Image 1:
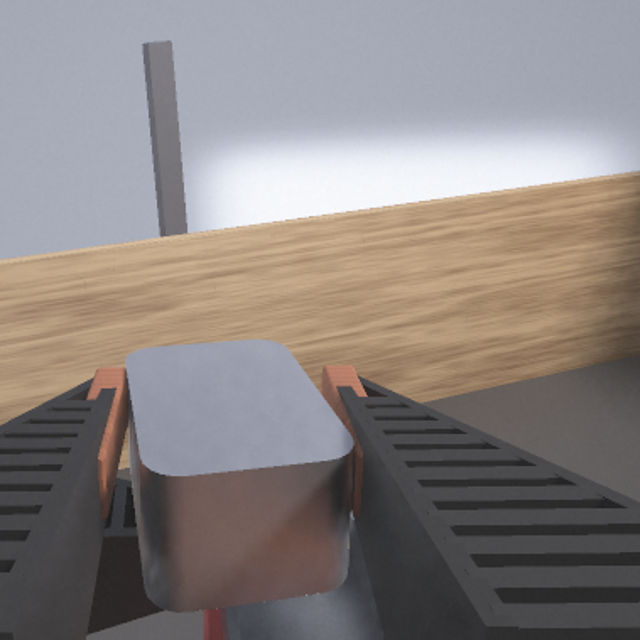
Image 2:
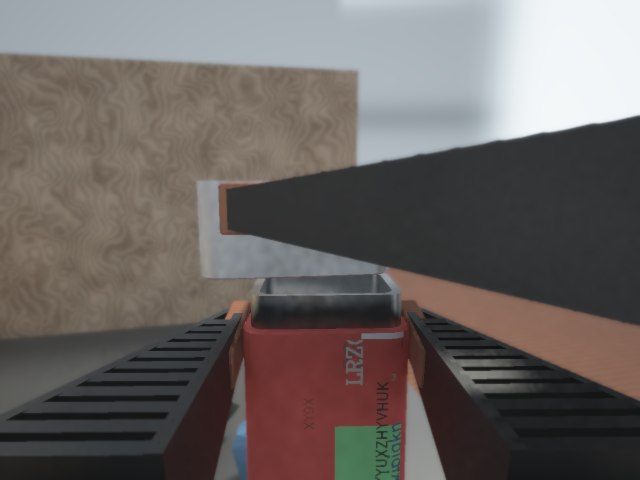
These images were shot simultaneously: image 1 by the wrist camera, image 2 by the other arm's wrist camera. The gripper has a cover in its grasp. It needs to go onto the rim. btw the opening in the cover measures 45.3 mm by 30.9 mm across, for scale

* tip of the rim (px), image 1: [306, 581]
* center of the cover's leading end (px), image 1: [225, 509]
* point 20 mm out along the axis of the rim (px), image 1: [309, 480]
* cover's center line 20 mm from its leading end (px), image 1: [225, 410]
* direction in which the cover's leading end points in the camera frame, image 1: [0.01, 0.97, 0.24]
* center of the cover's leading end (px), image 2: [293, 264]
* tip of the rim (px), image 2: [324, 282]
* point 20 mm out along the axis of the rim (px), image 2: [324, 219]
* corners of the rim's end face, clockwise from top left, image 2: [260, 273], [385, 271], [404, 294], [248, 296]
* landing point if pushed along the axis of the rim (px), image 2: [293, 294]
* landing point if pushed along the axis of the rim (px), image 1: [225, 550]
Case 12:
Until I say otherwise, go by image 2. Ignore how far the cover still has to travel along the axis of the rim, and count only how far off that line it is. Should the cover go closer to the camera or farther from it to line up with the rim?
Farther
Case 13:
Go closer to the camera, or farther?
Farther.
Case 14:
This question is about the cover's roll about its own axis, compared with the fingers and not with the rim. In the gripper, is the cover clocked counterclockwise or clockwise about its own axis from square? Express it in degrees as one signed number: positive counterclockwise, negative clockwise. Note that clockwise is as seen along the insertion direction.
10
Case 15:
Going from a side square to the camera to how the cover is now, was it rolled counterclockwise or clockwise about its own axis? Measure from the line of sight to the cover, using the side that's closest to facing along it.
counterclockwise
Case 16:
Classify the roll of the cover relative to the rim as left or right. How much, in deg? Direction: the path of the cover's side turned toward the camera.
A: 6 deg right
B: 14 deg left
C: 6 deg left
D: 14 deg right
A
